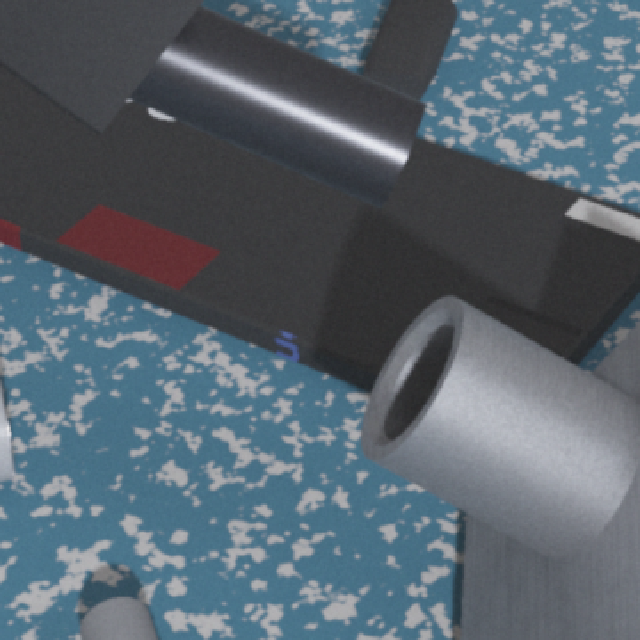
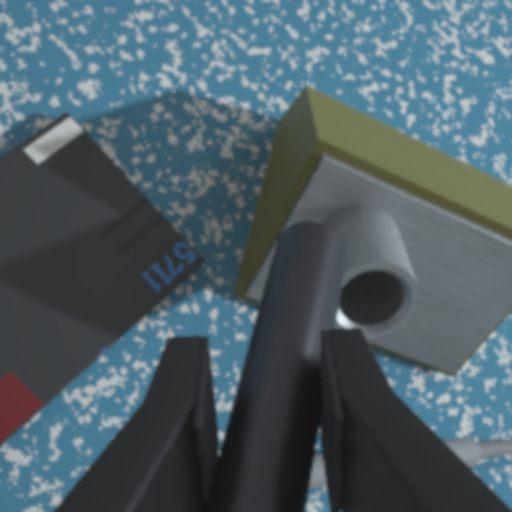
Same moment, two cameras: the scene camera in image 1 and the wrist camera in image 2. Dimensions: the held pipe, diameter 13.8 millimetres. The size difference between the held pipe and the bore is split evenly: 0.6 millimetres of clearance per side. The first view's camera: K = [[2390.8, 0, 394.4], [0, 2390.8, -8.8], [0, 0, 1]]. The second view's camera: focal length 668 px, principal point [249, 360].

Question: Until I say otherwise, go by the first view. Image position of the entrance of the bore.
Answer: [411, 376]
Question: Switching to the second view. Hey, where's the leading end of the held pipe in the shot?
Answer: [311, 250]
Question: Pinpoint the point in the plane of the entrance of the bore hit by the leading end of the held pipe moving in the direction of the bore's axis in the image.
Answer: [307, 223]
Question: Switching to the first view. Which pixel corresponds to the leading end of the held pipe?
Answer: [403, 156]
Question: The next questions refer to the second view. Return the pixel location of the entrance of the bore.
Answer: [371, 302]
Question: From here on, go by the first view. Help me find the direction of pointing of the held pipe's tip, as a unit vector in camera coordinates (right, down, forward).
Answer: [0.92, 0.40, 0.03]
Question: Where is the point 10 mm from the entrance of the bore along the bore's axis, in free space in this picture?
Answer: [339, 336]
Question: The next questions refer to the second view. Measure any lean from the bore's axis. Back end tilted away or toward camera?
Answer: away
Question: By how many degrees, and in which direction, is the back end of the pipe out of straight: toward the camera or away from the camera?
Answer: 5.1°, away from the camera
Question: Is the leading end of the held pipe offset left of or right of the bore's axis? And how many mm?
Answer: Left, 9.9 mm
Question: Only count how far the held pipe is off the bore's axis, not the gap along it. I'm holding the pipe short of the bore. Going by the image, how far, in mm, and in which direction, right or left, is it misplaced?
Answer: 9.9 mm, left
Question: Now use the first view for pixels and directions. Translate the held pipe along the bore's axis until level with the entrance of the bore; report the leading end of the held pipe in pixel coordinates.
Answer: [473, 197]
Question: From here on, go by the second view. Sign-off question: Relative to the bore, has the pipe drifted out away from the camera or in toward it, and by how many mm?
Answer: In toward the camera, 23.3 mm
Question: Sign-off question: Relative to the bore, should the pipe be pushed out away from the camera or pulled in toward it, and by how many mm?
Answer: Out away from the camera, 23.3 mm
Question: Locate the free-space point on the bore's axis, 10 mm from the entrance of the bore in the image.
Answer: [379, 329]
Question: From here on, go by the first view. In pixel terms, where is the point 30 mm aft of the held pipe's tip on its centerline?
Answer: [175, 56]
